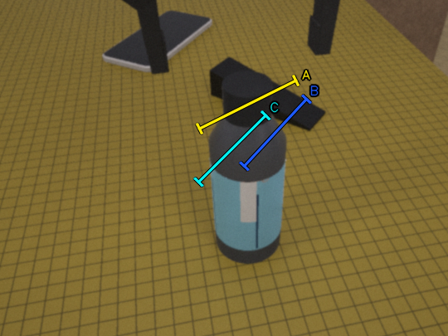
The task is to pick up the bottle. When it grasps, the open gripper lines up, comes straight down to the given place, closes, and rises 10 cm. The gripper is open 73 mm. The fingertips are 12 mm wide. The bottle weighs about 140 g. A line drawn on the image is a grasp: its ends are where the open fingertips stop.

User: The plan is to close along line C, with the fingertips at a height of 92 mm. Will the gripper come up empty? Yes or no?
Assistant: No
